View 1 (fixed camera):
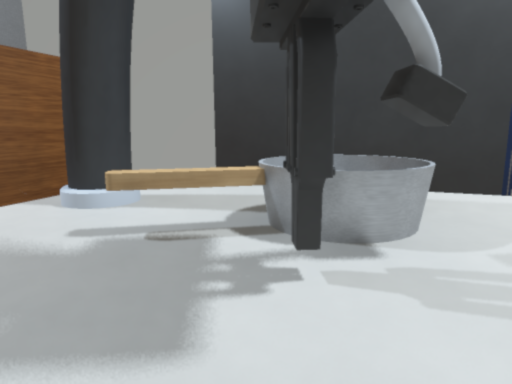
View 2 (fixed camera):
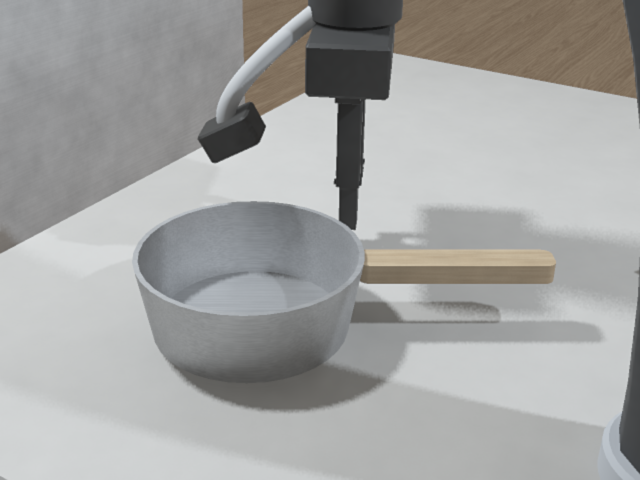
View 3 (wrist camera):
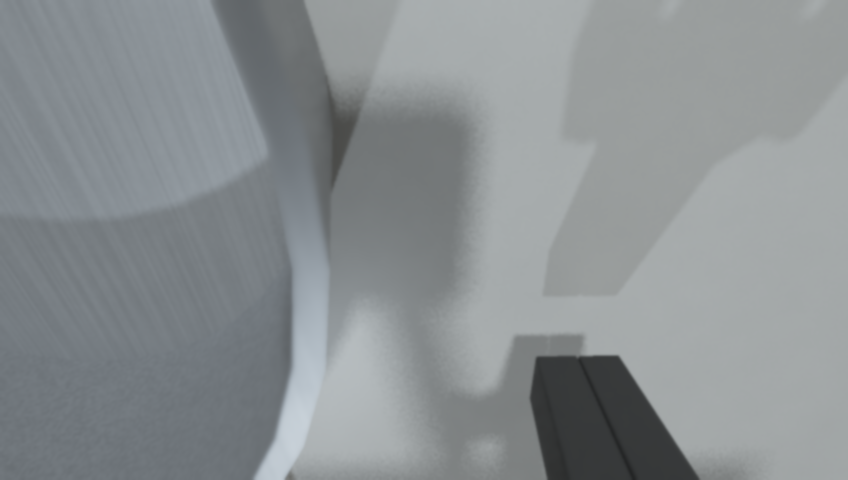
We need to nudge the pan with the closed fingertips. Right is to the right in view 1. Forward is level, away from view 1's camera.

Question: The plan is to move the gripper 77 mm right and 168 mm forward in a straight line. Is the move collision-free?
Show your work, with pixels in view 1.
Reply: Path of the gripper's tip: (305, 244) to (357, 193)
Height above the table: 19 mm to 19 mm
After 36 mm, a finger hits the pan at (325, 170).
Answer: No
